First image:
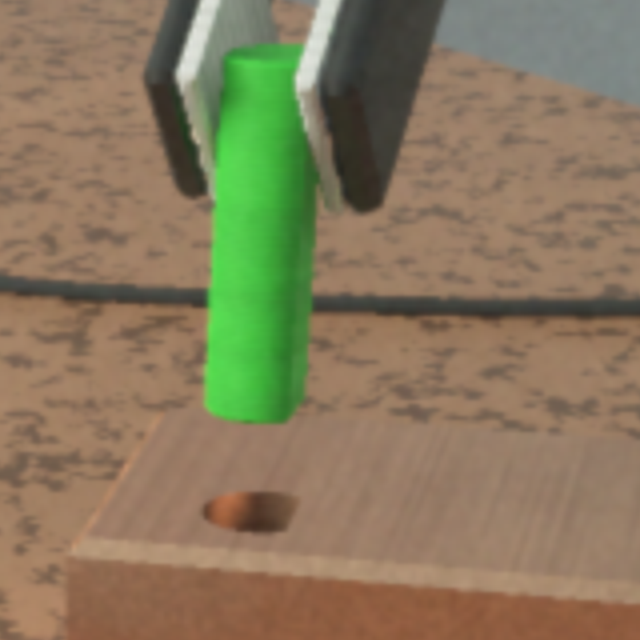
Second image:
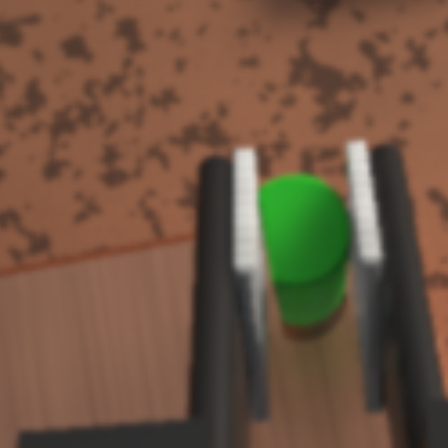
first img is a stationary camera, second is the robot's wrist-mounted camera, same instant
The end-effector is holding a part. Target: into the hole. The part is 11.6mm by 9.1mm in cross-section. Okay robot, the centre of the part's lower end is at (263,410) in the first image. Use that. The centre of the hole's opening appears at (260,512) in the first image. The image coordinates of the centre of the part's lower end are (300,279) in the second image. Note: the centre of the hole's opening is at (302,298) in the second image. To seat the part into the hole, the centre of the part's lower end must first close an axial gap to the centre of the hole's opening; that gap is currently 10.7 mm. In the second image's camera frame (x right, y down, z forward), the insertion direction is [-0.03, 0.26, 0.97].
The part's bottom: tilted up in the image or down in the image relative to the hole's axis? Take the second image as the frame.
up

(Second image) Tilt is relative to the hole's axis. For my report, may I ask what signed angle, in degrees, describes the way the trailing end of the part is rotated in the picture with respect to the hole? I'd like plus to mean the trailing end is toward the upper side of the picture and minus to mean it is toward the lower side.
-5°

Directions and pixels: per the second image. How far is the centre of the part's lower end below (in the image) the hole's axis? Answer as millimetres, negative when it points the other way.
-0.1

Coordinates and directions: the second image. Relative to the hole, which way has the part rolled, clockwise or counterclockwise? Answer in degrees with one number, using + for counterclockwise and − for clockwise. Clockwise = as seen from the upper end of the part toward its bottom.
0
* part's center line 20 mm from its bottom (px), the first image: (275,209)
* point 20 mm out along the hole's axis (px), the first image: (267,319)
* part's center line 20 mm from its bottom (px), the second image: (298,254)
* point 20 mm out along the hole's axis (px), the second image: (298,263)
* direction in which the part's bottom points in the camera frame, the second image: [-0.04, 0.18, 0.98]
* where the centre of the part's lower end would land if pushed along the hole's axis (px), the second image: (302,297)
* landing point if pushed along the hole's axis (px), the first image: (260,512)
